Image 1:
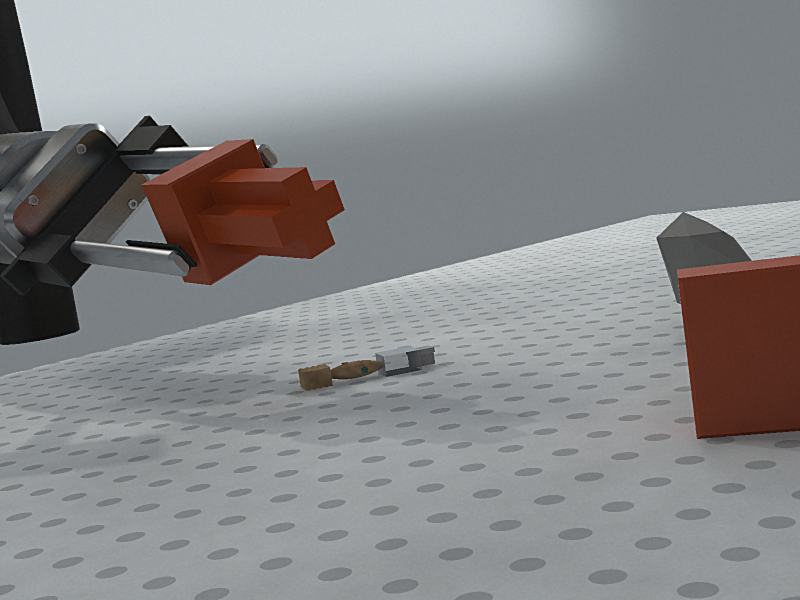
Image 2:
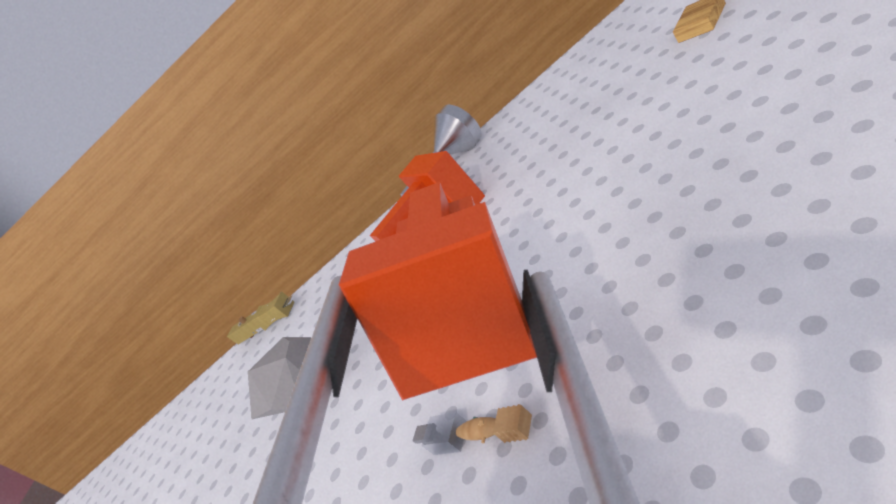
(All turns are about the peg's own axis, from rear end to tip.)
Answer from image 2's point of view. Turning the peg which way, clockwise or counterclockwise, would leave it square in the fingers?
clockwise
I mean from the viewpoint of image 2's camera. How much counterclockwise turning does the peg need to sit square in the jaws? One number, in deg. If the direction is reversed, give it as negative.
-20
